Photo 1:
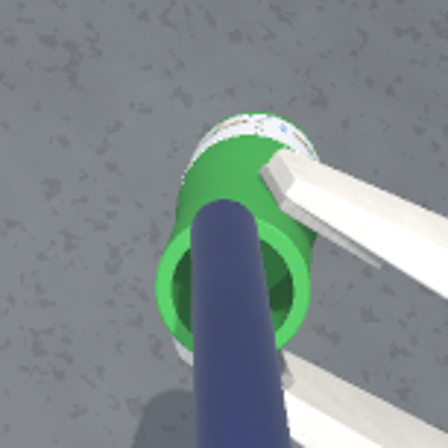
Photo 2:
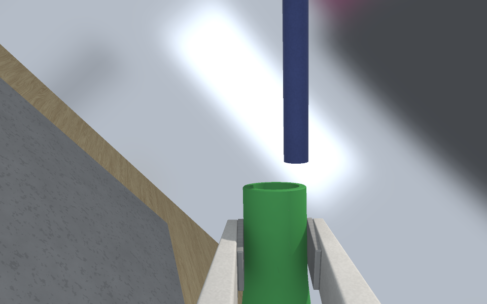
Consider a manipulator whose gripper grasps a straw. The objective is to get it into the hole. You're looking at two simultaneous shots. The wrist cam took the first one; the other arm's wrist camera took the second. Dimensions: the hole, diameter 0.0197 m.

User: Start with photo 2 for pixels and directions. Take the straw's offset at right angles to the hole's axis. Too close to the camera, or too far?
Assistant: Too far.
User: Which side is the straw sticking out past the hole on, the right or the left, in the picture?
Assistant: right
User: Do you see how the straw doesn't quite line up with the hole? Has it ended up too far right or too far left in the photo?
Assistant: It's ended up too far right.
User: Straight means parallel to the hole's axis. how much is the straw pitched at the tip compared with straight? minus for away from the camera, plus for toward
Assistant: -7°
